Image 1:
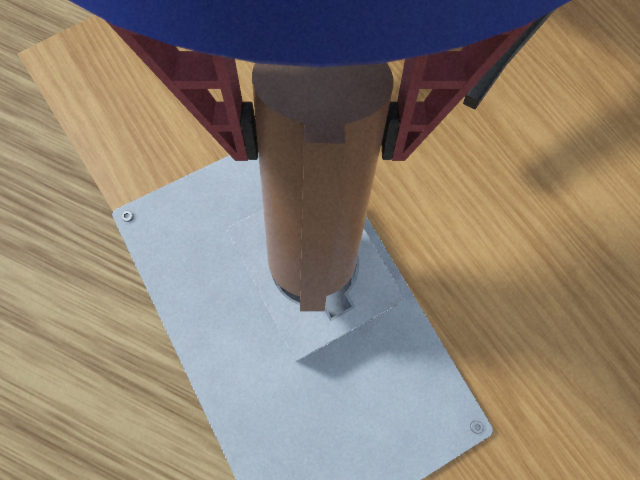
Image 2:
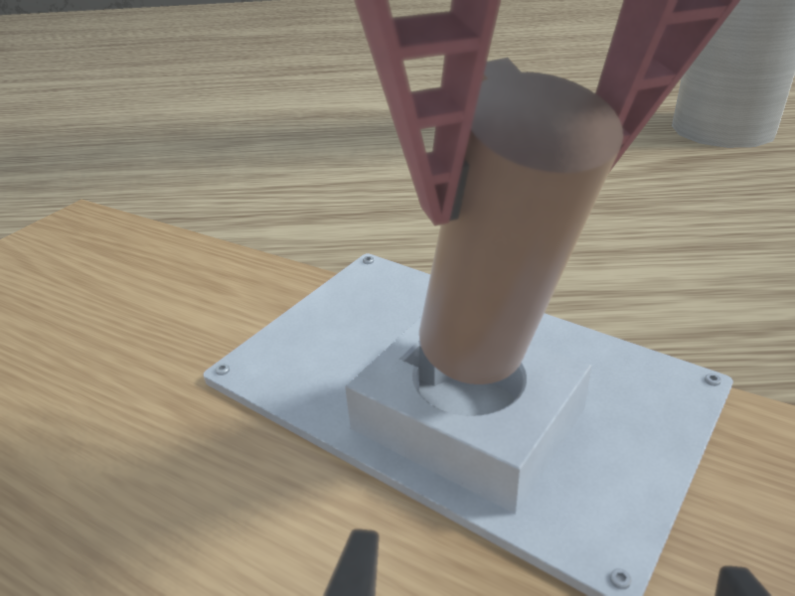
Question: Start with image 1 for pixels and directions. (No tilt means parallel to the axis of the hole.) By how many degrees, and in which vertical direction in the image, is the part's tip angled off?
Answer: 19° down

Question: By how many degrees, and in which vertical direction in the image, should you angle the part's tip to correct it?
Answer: 19° up

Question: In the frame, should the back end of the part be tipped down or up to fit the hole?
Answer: down

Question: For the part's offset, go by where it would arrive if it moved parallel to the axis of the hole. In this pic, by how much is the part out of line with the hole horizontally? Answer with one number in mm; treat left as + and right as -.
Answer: +1 mm

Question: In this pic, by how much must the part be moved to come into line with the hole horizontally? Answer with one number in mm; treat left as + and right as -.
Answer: -1 mm

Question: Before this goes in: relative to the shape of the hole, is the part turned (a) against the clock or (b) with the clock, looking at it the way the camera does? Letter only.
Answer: b

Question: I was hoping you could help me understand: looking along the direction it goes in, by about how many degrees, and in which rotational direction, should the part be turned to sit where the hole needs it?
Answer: 29° counterclockwise

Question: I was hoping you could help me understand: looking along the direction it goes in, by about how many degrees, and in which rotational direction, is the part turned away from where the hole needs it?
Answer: 29° clockwise

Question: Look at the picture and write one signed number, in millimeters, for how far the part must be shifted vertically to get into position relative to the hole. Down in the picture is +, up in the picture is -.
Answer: -1 mm

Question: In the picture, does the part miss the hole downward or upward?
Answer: It misses downward in the picture.
